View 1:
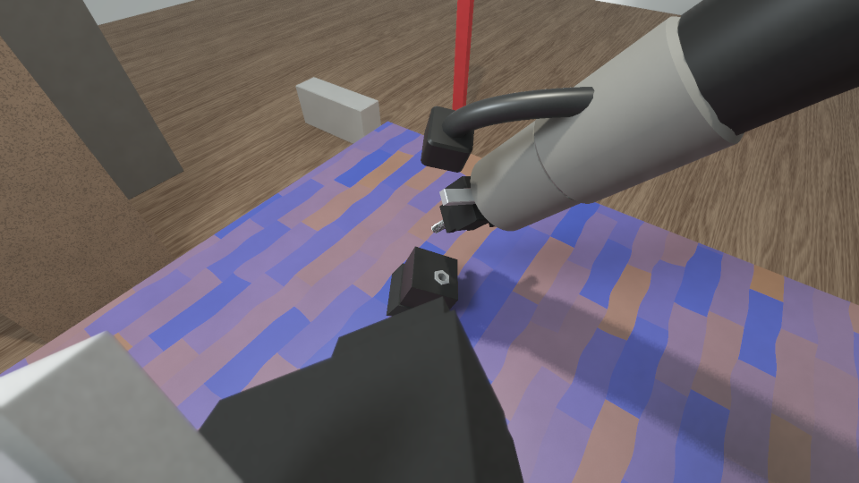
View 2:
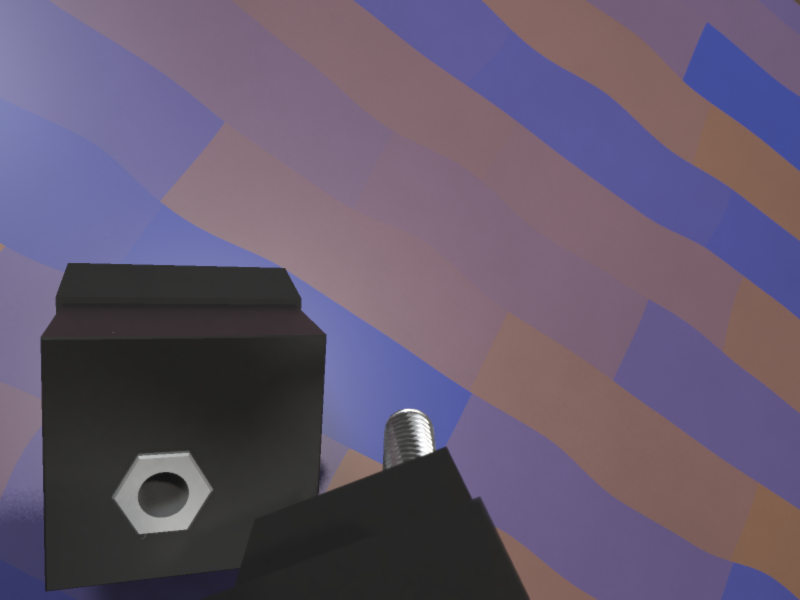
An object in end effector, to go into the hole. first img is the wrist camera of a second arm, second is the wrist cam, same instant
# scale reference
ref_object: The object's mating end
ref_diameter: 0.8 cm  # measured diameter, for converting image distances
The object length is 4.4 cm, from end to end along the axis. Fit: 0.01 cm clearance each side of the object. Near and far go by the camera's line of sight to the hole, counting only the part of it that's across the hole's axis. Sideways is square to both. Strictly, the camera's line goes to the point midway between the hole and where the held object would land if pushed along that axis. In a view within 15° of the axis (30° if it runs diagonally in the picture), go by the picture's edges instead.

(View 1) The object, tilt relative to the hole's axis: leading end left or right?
left
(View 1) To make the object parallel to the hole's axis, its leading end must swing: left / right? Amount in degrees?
right, 18°
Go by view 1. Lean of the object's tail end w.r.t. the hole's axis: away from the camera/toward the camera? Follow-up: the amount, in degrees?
toward, 12°
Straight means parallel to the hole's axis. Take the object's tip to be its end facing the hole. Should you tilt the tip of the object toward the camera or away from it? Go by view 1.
toward
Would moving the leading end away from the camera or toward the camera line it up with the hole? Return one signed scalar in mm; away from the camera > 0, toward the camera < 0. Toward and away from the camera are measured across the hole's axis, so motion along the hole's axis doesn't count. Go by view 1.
-26.7
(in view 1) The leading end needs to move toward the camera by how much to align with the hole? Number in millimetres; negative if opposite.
26.7
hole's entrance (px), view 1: (442, 277)
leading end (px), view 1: (435, 229)
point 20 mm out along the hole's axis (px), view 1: (452, 264)
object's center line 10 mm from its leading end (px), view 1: (441, 225)
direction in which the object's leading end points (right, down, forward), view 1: [-0.53, 0.28, 0.80]
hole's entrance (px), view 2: (163, 494)
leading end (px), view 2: (409, 429)
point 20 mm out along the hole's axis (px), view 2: (165, 556)
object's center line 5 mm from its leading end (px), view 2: (409, 446)
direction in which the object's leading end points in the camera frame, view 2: [0.00, -0.35, 0.94]
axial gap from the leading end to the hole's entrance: 17.6 mm
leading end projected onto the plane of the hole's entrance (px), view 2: (376, 395)
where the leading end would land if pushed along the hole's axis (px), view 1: (427, 241)
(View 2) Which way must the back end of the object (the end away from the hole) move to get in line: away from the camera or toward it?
Toward it
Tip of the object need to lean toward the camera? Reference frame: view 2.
No
